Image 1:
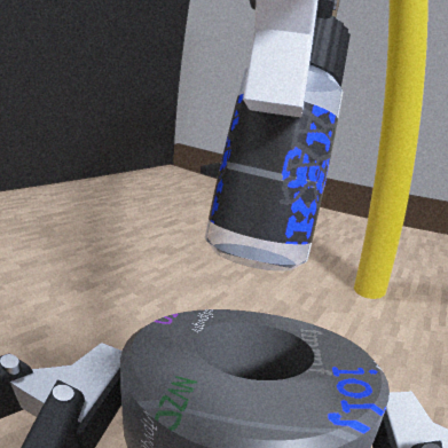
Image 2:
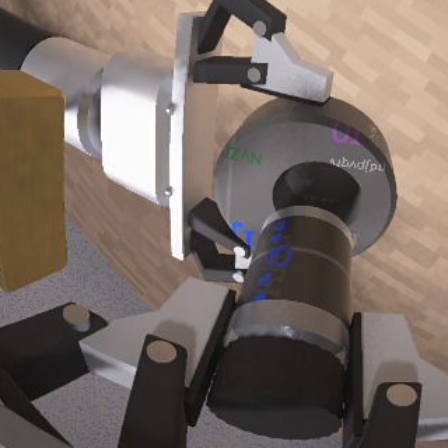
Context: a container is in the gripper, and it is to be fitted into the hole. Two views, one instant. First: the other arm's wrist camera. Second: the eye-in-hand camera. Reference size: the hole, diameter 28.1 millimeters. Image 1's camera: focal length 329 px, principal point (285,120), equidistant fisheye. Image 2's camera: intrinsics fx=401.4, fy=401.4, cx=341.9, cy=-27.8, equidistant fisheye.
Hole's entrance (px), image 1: (254,347)
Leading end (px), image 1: (254,256)
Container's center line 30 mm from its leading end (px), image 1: (284,122)
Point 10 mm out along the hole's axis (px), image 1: (260,311)
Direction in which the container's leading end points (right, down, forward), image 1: [-0.22, 0.96, -0.18]
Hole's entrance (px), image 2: (317,200)
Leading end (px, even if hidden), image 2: (307,234)
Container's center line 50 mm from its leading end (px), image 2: (275,405)
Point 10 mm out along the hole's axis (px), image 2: (314,217)
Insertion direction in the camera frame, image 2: [0.03, 0.01, 1.00]
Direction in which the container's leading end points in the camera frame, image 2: [0.04, -0.05, 1.00]
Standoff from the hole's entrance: 23 mm
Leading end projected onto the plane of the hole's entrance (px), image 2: (315,191)
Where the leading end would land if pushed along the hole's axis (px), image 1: (240,347)
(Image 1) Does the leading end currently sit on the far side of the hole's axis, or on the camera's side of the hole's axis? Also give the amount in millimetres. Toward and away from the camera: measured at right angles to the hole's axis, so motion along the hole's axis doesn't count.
Camera's side, 1 mm
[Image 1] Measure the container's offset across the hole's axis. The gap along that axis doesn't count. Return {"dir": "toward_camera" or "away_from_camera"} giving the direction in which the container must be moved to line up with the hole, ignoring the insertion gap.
{"dir": "away_from_camera"}
